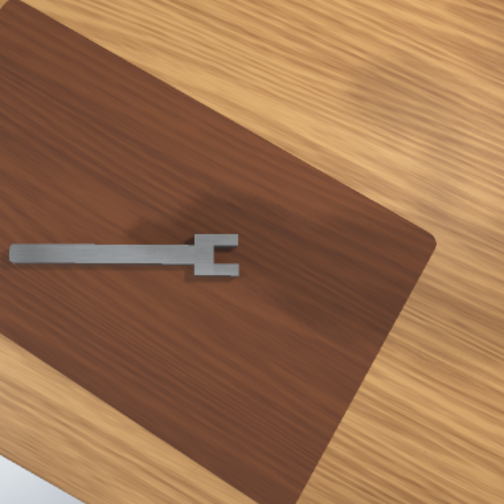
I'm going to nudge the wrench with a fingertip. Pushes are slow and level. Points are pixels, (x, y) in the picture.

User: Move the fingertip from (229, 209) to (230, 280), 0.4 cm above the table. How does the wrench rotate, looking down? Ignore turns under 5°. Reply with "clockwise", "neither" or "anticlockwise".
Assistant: clockwise
